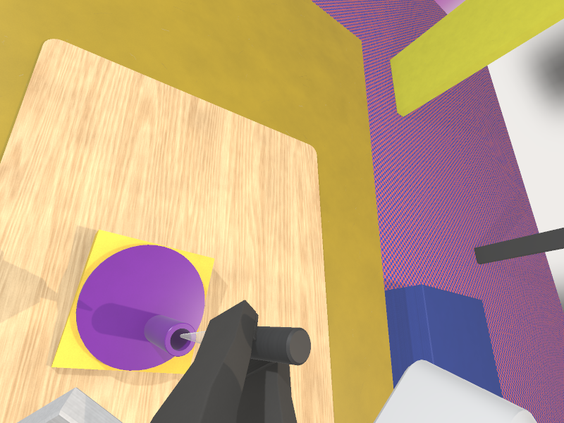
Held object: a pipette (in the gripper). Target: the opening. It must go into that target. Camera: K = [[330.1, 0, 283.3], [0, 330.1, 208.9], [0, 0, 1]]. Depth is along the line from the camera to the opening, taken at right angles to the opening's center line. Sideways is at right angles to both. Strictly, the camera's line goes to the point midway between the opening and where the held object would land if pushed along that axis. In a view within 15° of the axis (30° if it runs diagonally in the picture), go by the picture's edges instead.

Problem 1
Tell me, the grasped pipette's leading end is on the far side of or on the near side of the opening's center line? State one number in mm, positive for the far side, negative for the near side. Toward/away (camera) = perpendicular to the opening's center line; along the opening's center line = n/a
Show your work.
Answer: Tip at [181, 335], opening at [180, 339]
Gap along the axis ≈ 11.7 mm
Pushed straight in, it lands at [175, 333]
Its miss has a component of 7.6 px to the near side
Scale that way ≈ 1.44 px/mm
Offset = 7.6 / 1.44 = 5.3 mm
=> -5.3
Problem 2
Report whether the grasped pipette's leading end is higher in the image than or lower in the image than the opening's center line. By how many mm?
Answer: higher, 2.1 mm
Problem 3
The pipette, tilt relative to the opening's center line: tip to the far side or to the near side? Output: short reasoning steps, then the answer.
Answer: Tip at [181, 335]
50 mm back along its center line: [225, 339]
If it were straight, that would be at [213, 349]
The difference has a component of 7.6 px to the far side
At about 1.74 px/mm, that's 7.6 / 1.74 = 4.4 mm
Its rear end leans asin(4.4 / 50) = 5° that way, so its tip points to the near side
=> near side
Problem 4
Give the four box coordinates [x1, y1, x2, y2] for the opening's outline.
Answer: [170, 328, 191, 350]
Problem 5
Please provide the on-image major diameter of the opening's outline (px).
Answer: 24 px
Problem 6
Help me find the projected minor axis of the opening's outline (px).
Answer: 20 px
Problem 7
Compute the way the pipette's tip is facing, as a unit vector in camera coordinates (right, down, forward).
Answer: [-0.68, 0.23, 0.70]
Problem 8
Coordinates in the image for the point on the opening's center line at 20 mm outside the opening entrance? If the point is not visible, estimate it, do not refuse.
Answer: [191, 344]
